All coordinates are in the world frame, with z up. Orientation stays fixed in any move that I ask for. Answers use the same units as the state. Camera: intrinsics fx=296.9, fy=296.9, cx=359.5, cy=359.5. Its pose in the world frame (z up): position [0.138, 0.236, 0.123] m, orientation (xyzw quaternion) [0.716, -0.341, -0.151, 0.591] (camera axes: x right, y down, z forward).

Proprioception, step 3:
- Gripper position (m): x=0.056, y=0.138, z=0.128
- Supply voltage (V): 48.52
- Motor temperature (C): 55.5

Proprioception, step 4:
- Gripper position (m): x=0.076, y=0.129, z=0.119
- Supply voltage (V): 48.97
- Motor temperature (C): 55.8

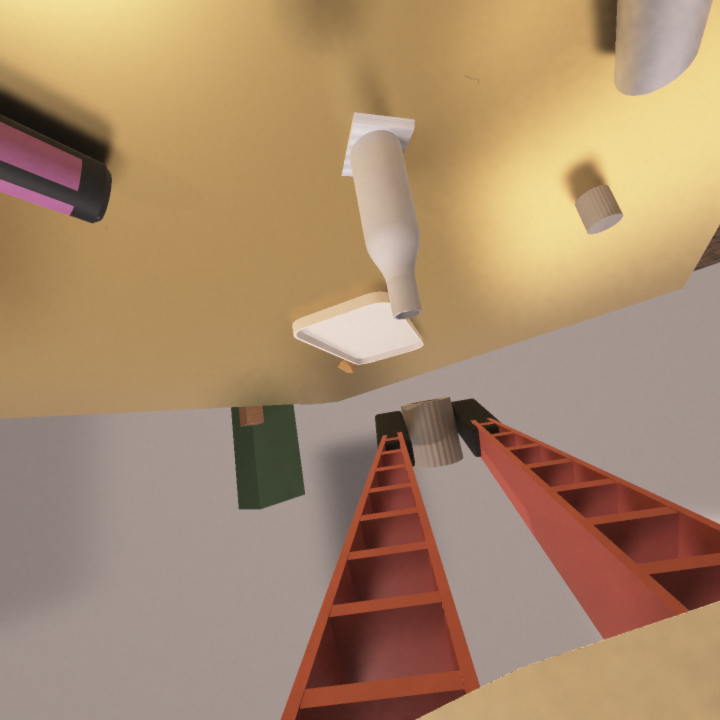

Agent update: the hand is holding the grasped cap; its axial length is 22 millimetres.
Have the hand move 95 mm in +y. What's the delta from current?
x=0.000, y=0.095, z=0.000
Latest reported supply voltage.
48.97 V
